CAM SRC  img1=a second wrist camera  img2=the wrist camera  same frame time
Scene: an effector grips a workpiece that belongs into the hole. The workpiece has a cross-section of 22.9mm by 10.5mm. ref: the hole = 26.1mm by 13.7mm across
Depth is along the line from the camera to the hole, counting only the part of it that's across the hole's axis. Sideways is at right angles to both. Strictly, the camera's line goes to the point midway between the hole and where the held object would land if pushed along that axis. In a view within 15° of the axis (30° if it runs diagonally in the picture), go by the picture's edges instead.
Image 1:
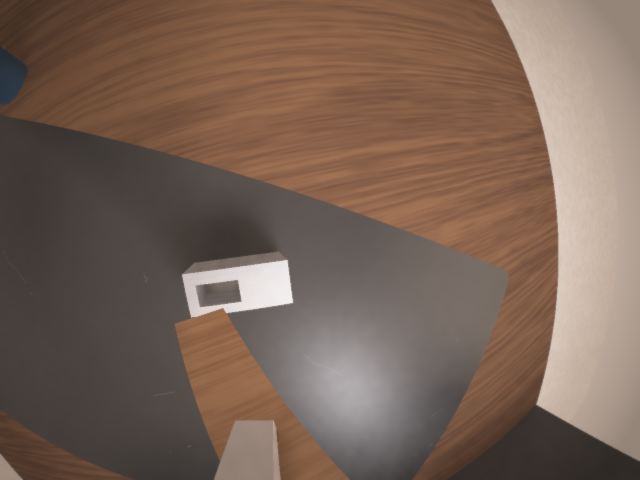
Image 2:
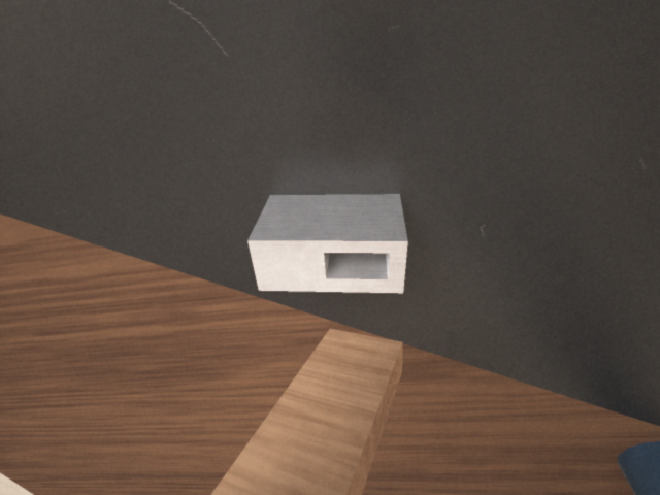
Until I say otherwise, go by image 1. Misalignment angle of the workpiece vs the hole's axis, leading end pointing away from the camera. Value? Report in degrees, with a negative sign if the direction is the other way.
-3
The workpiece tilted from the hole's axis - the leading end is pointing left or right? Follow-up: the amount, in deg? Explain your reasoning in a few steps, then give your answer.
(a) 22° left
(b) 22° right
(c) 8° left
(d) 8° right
Leading end at (202, 324)
50 mm back along its center line: (241, 409)
If it were straight, that would be at (179, 392)
The difference has a component of 65.3 px right
At about 3.52 px/mm, that's 65.3 / 3.52 = 18.6 mm
Its back end leans asin(18.6 / 50) = 22° that way, so its leading end points left
=> a
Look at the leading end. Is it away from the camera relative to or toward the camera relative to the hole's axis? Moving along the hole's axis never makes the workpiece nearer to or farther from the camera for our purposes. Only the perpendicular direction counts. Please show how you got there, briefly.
Image 1: leading end at (202, 324), hole at (218, 293)
Image 2: leading end at (365, 348), hole at (356, 266)
Let g be the gap along the axis, d the offset away from image 1's camera, and s the offset to the right in image 1
s ≈ -2.7 mm
In image 1 it looks 15.6 mm out along the axis: 0.3 g + 0.95 d + 0.03 s = 15.6
In image 2 it looks 25.2 mm out along the axis: 0.62 g - 0.7 d - 0.37 s = 25.2
Solving: g = 42.5 mm, d = 3.1 mm
=> Away
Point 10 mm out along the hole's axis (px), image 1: (216, 298)
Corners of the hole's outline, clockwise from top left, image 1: (195, 285), (238, 279), (241, 301), (199, 307)
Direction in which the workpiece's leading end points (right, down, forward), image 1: [-0.56, -0.26, 0.78]
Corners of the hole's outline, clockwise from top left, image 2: (323, 252), (389, 253), (387, 279), (325, 278)
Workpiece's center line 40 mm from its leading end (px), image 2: (308, 460)
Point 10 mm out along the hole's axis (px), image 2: (355, 282)
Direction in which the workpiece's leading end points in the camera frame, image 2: [0.39, -0.35, 0.85]
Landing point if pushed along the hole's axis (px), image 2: (366, 263)
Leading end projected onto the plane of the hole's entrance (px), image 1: (212, 296)
